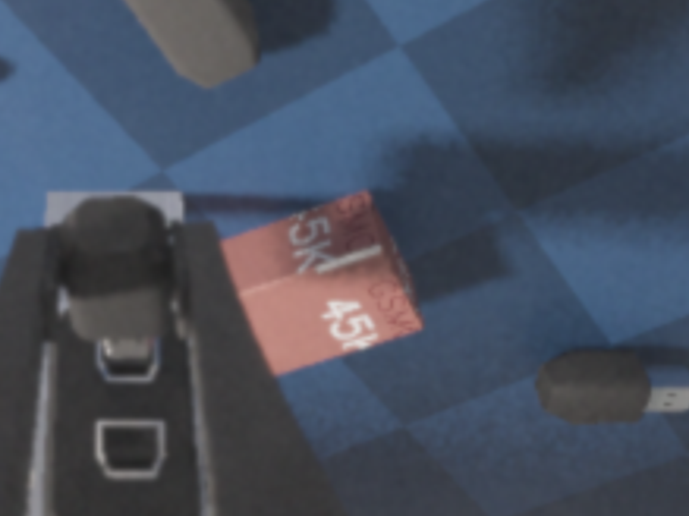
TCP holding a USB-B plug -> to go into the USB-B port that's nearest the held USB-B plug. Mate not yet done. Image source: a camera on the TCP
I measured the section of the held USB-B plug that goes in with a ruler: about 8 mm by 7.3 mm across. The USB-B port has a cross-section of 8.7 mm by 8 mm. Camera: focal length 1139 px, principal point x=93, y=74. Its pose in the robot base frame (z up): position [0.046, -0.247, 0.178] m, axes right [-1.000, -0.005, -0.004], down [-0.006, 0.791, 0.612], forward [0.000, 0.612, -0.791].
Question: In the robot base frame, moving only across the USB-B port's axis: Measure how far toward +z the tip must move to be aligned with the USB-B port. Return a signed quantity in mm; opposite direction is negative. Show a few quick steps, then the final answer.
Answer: Move to the right ≈ 0.0 mm, along [-1.00, 0.00, 0.05]
Move further from the camera ≈ 3.3 mm, along [-0.05, 0.00, -1.00]
z: 0.0 × 0.05 + 3.3 × -1.0 = -3.3 mm
Answer: -3.3
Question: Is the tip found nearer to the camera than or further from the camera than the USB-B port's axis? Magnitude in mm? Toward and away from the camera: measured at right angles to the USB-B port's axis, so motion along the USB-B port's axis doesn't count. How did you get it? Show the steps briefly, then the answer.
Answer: Tip at x=129, y=335, USB-B port at x=128, y=356
Gap along the axis ≈ 9.1 mm
Pushed straight in, it lands at x=127, y=373
Its miss has a component of 16.9 px nearer to the camera
Scale that way ≈ 5.14 px/mm
Offset = 16.9 / 5.14 = 3.3 mm
Answer: 3.3 mm nearer
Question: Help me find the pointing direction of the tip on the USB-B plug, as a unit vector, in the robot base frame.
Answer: [-0.10, 0.96, -0.25]
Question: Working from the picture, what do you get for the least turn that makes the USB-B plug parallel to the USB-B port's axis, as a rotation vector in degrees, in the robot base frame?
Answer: [14, 0, -6]
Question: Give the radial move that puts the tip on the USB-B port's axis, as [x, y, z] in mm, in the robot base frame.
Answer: [-0.1, 0.0, -3.3]
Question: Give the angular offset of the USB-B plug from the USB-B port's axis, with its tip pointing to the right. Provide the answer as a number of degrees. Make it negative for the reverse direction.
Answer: 5
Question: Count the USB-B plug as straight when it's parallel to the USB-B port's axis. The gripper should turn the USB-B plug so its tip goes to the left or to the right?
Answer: So the tip goes to the left.
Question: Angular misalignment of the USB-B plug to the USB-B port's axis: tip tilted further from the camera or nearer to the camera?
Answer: Further
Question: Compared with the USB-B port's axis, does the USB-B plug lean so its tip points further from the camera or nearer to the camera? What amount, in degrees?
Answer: 15° further
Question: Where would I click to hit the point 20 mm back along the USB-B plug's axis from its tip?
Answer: x=118, y=272
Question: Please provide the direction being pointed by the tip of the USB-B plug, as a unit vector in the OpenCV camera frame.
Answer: [0.10, 0.61, 0.78]
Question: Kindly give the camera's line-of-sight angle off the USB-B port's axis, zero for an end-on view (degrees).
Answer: 38
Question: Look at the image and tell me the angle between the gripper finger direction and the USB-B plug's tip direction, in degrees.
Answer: 53
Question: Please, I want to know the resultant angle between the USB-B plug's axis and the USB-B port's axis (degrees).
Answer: 15
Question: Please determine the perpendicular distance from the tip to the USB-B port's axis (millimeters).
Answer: 3.3
